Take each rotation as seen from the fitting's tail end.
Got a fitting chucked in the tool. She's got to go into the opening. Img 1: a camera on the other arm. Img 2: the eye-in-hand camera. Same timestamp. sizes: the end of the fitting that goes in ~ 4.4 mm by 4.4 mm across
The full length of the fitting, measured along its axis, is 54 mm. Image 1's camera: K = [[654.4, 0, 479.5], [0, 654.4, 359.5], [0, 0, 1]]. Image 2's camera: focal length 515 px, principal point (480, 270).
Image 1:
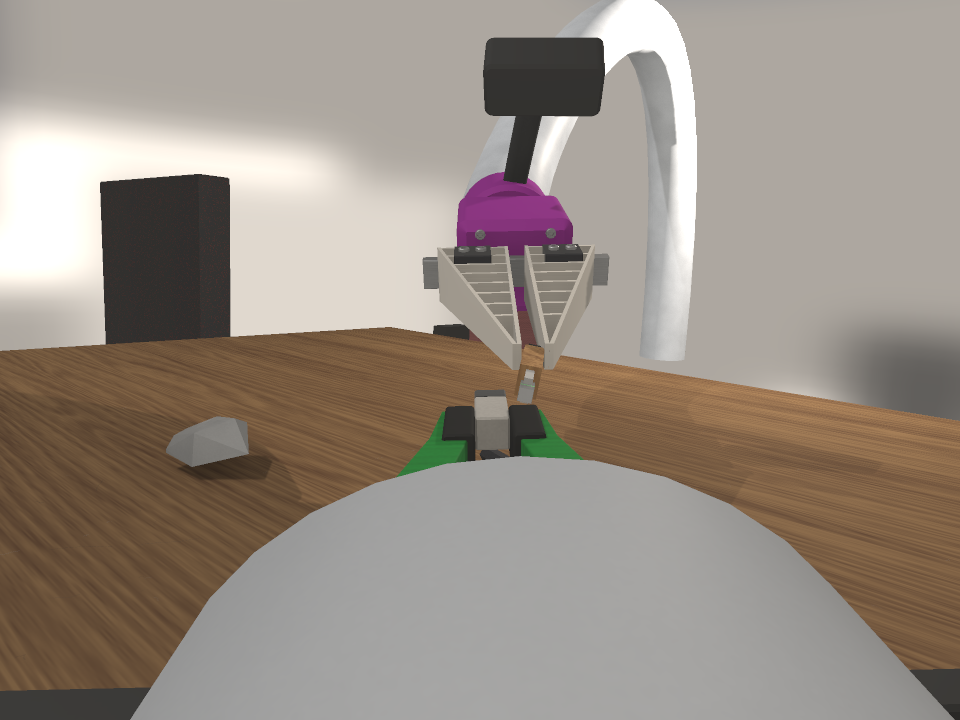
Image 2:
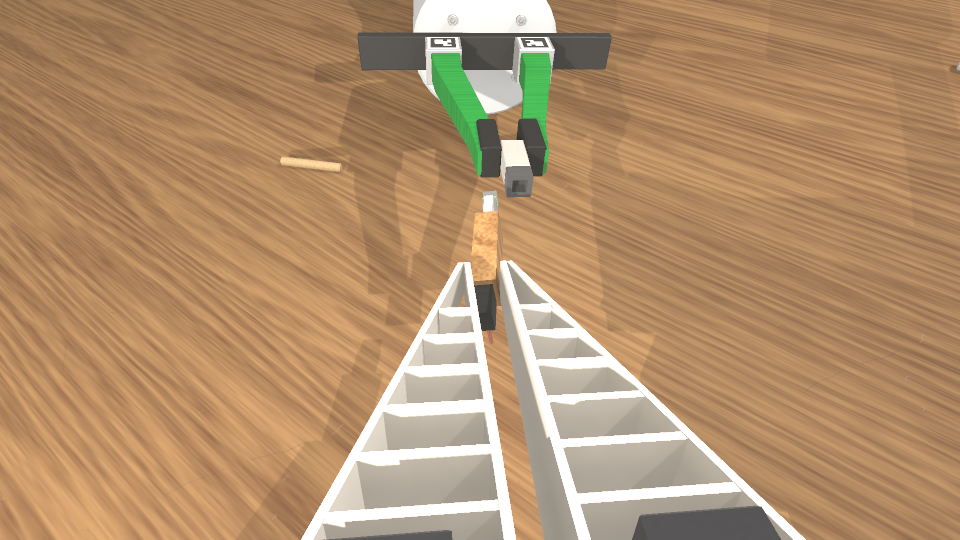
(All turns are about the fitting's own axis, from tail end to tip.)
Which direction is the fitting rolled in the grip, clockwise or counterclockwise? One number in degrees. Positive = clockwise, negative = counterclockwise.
-12
